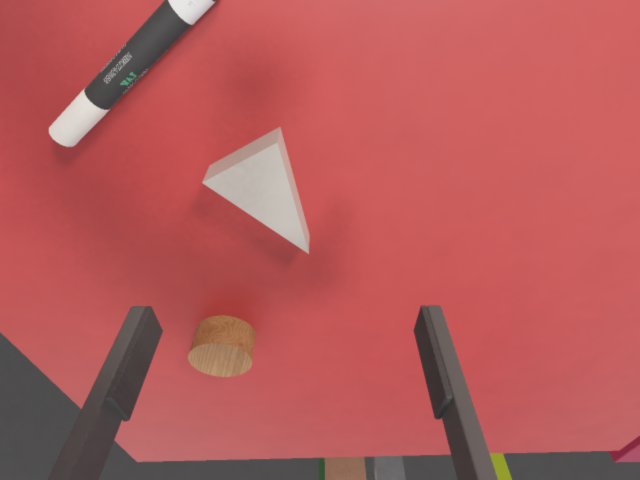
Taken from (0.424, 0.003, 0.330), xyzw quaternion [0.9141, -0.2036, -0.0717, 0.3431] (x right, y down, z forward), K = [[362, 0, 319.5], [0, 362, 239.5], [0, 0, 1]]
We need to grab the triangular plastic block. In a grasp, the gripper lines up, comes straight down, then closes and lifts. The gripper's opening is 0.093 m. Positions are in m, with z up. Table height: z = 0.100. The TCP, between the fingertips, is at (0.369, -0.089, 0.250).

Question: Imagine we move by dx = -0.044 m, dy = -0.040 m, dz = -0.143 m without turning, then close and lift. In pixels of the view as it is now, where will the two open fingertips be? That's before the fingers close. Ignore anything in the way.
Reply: (211, 207) and (334, 207)

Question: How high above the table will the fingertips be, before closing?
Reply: 0.007 m

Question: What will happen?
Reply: It's held firmly, and lifts cleanly.

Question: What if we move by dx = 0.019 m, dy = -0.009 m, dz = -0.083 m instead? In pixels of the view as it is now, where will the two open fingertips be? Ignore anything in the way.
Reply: (249, 190) and (423, 190)

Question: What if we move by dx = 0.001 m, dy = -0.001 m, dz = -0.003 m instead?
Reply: (164, 313) and (419, 312)

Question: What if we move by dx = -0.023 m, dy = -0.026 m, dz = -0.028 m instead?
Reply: (176, 313) and (371, 312)

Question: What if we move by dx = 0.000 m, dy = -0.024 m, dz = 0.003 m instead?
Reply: (197, 358) and (434, 357)
